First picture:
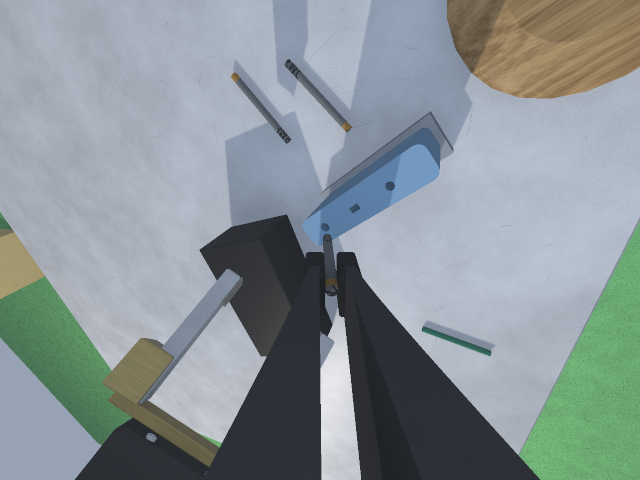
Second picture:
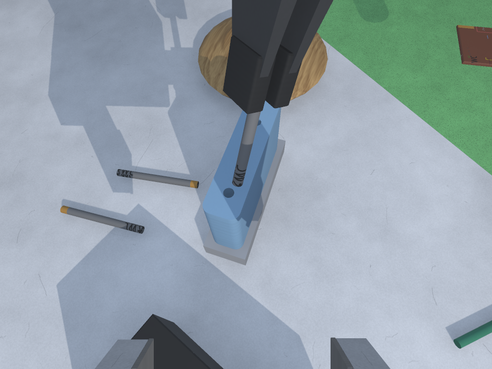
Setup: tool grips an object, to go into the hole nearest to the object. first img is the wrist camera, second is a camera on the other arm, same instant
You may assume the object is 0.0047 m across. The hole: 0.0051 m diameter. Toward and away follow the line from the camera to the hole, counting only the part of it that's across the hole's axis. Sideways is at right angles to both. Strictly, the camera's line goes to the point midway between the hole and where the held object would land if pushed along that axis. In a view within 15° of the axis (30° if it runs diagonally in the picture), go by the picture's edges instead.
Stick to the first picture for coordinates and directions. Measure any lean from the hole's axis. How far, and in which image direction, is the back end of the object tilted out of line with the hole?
12° to the right
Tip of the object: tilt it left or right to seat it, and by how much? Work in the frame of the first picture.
Right by 12°
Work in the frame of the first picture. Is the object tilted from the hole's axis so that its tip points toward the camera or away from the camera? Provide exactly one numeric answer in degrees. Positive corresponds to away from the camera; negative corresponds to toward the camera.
20
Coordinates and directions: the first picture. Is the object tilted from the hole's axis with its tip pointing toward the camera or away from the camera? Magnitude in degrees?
20° away
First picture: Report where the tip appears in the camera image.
[327, 238]
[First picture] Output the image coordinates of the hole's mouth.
[325, 227]
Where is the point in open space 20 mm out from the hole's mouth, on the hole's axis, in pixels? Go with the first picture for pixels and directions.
[311, 244]
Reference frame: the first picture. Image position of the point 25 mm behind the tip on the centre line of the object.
[328, 256]
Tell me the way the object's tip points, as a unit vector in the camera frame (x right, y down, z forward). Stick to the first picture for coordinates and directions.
[0.00, -0.37, 0.93]
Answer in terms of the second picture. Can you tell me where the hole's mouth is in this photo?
[228, 192]
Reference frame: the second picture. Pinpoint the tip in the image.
[237, 183]
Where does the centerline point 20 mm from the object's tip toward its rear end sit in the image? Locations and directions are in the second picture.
[245, 147]
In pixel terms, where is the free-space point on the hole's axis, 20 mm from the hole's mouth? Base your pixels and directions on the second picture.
[225, 171]
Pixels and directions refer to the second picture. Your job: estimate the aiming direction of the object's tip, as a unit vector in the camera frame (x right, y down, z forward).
[-0.18, 0.72, 0.67]
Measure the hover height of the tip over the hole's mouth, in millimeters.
8.2
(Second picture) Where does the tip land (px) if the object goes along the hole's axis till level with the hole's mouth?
[238, 191]
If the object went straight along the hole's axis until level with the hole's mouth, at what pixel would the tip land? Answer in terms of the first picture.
[332, 231]
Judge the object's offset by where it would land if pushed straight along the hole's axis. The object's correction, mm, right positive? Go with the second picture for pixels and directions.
-4.5 mm
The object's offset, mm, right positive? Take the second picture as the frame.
4.5 mm
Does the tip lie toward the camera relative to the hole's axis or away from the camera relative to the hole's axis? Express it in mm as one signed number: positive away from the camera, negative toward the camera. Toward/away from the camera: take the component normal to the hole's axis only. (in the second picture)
0.2
